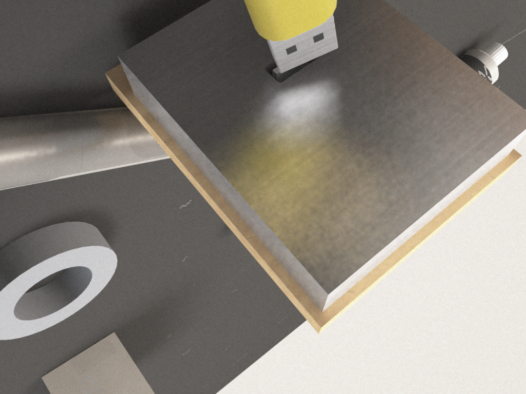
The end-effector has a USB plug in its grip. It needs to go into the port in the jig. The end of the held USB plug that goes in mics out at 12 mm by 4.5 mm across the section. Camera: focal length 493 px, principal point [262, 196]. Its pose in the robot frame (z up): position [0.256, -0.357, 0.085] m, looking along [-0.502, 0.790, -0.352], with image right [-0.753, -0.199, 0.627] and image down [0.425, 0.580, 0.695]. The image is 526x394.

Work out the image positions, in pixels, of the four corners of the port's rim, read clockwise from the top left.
[263, 68], [310, 37], [327, 51], [279, 83]
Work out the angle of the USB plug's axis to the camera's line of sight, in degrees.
36°
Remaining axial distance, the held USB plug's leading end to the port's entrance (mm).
4.4 mm
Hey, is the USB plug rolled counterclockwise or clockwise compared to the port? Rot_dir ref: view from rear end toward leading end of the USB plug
Clockwise
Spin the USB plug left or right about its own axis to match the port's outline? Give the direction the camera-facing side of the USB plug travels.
Right
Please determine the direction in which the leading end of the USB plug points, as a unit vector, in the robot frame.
[-0.50, 0.86, 0.04]
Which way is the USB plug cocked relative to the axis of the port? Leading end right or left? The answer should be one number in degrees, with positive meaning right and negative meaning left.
11
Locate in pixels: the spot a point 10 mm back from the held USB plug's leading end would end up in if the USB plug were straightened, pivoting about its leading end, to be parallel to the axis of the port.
[307, 13]
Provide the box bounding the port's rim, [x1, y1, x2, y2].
[263, 37, 327, 83]
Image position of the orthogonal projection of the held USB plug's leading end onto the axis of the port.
[296, 44]
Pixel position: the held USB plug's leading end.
[305, 52]
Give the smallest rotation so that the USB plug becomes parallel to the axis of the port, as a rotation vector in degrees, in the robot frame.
[-2, -1, -13]
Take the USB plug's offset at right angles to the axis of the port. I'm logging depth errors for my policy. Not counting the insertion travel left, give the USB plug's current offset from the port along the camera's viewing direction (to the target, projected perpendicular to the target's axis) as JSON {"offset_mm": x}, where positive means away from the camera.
{"offset_mm": -1.9}
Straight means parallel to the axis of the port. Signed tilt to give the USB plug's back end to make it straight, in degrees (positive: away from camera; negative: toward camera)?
+8°
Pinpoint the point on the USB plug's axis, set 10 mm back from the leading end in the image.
[296, 19]
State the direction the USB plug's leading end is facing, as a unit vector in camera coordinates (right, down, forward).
[0.23, 0.31, 0.92]
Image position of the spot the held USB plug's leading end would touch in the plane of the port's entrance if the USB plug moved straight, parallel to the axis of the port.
[304, 67]
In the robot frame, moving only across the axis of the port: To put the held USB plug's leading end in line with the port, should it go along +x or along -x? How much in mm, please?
0.0 mm
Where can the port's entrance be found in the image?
[295, 60]
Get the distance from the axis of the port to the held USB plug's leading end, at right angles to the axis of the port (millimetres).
2.6 mm
